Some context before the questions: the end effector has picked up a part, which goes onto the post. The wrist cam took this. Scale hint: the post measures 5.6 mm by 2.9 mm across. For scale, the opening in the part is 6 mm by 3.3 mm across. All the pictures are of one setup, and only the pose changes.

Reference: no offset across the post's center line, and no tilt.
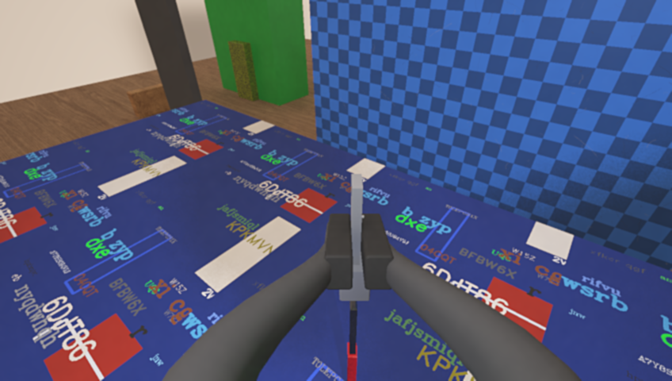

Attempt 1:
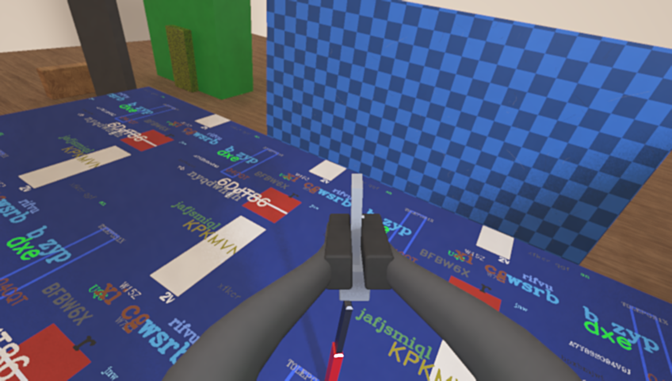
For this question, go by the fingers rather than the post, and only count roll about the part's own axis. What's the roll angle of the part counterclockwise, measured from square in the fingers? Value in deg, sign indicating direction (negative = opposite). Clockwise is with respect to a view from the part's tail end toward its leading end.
-1
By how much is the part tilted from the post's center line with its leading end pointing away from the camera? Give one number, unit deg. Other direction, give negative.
2

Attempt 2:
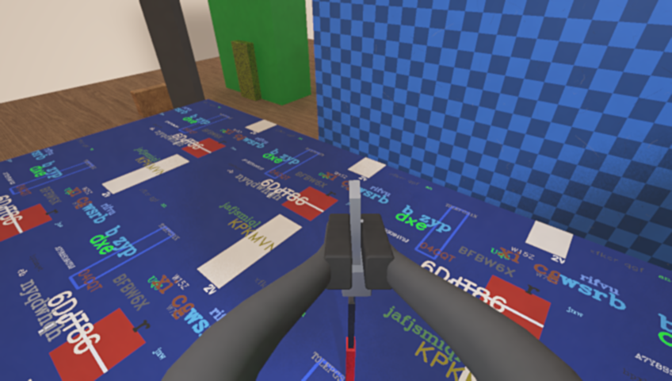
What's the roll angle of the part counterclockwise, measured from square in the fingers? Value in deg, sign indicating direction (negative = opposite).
0
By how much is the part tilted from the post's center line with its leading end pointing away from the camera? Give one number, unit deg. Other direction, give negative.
7

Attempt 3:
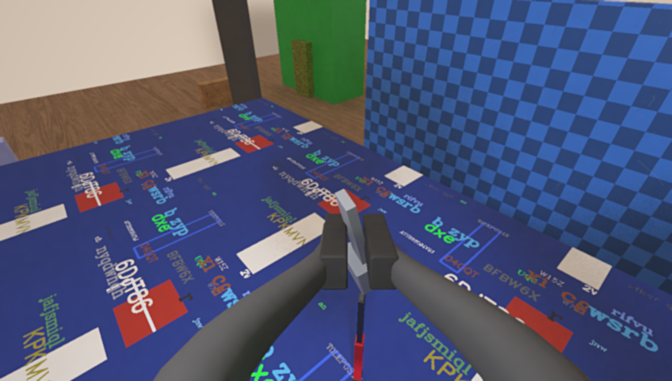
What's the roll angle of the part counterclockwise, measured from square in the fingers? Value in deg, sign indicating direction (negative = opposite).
26
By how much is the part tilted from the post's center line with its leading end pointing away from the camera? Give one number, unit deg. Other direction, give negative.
15

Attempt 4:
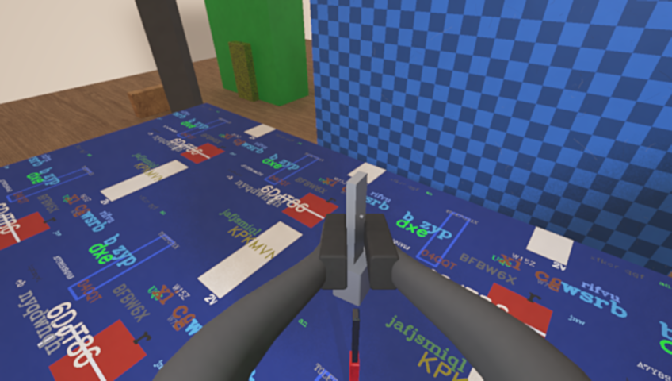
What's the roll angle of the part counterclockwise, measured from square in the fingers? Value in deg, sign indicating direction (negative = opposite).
-28
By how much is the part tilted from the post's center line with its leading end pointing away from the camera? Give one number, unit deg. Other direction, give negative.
-3
